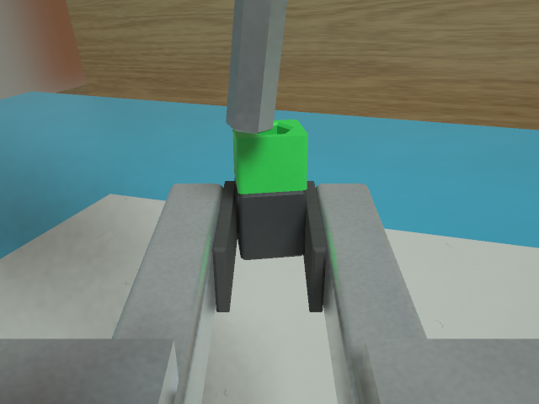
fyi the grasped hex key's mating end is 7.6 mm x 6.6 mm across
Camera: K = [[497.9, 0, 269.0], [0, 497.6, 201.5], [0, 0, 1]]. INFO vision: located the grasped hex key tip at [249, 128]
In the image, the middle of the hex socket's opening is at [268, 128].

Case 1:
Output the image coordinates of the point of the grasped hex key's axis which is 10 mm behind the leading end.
[254, 64]

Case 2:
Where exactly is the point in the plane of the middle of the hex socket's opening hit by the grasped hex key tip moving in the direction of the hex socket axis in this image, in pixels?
[249, 144]

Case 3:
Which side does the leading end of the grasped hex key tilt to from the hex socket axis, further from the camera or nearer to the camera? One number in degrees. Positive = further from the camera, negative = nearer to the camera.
0

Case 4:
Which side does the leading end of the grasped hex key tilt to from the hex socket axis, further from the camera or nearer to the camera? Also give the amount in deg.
0°

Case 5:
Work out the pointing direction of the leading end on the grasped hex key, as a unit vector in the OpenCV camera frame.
[-0.11, 0.91, 0.40]

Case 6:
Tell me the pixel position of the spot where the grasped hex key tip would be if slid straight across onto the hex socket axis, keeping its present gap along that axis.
[268, 113]

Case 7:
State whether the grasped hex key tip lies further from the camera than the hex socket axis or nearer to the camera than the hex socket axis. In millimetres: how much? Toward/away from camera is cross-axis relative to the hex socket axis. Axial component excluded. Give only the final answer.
Nearer, 10 mm

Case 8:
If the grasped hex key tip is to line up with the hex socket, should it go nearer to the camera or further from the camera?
Further

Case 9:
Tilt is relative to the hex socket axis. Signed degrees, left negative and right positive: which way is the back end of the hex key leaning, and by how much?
+7°

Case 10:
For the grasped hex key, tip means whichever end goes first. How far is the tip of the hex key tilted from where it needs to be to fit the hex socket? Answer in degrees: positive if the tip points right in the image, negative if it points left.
-7°

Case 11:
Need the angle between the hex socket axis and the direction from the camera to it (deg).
75°

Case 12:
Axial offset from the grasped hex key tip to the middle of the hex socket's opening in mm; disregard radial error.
3 mm

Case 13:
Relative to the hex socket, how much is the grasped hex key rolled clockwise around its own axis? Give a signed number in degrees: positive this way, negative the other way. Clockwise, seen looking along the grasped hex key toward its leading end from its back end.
15
